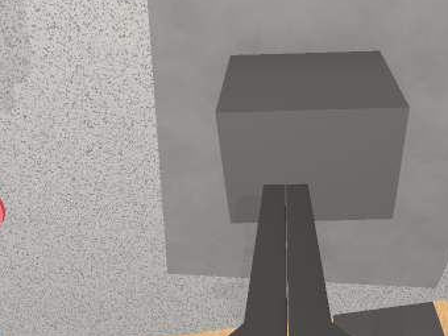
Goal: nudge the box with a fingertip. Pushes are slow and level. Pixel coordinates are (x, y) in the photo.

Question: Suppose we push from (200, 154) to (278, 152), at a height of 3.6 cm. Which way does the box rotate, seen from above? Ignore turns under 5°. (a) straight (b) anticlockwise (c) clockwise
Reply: b

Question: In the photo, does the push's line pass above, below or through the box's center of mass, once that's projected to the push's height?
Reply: Below it

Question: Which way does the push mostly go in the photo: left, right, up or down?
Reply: right
